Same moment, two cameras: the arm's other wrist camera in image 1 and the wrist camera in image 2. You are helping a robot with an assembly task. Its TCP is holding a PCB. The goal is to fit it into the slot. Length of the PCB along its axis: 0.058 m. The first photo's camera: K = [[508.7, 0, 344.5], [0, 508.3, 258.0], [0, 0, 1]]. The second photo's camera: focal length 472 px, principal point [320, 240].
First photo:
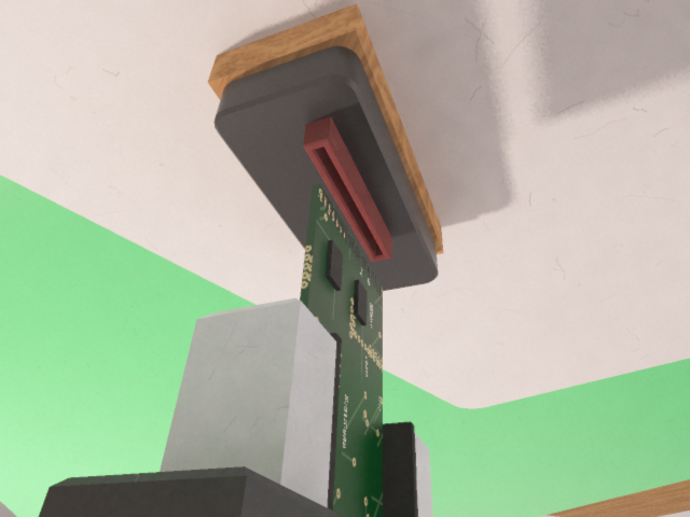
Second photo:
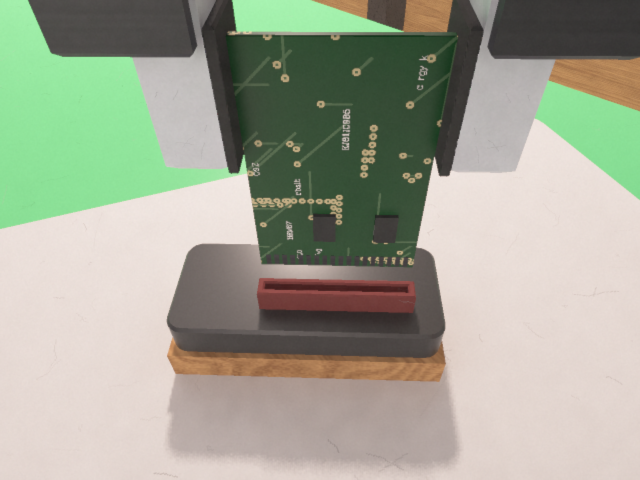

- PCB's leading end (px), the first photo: [351, 242]
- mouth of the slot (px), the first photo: [353, 209]
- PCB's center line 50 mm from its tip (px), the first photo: [341, 485]
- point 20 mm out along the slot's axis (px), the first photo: [350, 282]
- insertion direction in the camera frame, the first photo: [0.04, -0.81, 0.59]
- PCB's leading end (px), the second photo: [336, 263]
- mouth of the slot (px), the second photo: [336, 286]
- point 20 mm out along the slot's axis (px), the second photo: [337, 234]
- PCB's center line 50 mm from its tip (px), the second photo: [340, 79]
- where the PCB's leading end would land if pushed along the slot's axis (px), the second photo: [336, 286]
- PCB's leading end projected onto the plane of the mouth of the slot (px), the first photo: [353, 209]
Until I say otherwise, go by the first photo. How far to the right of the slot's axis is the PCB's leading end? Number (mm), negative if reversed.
0.0
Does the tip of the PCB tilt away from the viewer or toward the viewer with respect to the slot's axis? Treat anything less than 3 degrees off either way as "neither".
neither
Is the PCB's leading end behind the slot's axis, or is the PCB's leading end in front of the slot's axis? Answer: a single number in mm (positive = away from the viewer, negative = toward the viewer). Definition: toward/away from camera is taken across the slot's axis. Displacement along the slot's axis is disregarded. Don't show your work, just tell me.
0.0
